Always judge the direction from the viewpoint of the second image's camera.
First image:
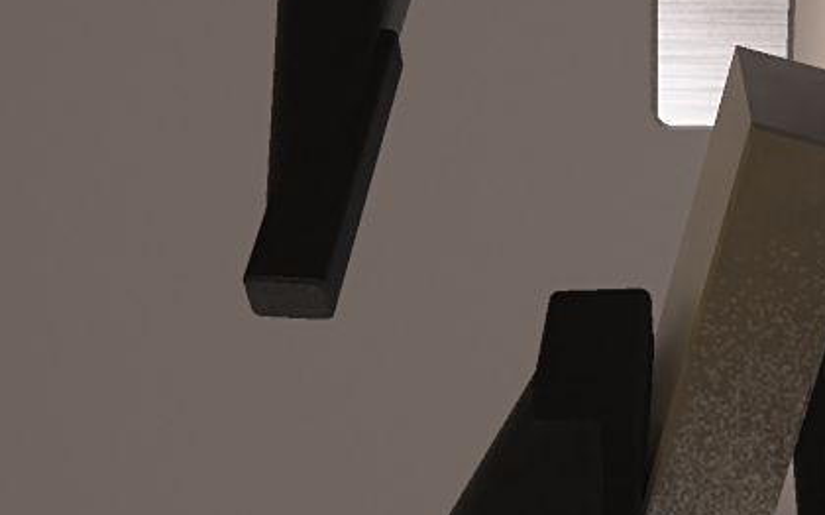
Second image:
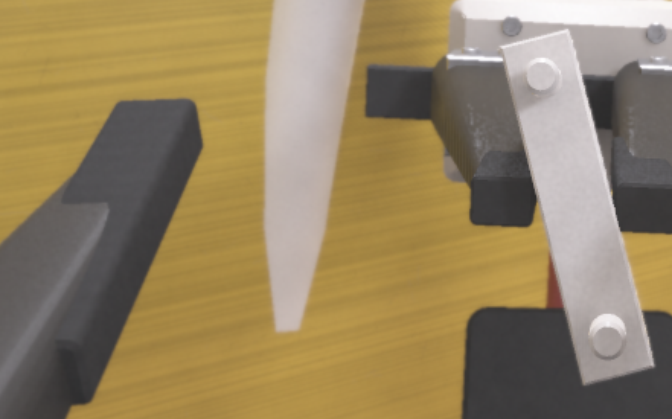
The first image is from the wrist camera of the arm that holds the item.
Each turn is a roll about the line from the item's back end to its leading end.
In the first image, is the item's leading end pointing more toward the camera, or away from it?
Away

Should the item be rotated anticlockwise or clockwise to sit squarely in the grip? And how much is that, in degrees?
17° clockwise
